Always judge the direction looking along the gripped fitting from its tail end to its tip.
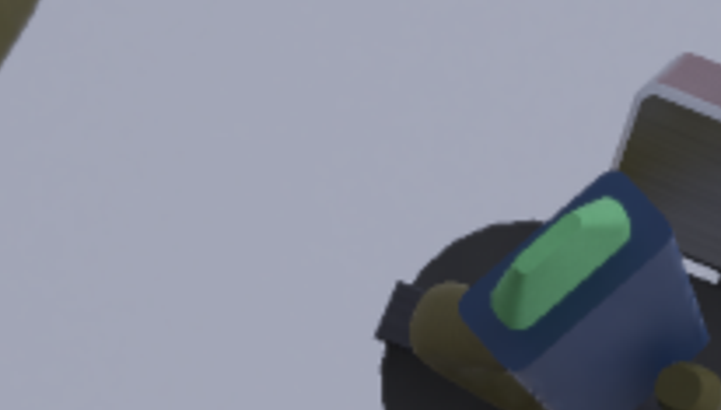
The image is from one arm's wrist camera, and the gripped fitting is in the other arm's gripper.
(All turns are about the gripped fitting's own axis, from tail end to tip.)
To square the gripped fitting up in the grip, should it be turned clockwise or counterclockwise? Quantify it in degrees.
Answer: clockwise, 26.5 degrees

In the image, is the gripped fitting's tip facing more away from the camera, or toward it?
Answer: toward
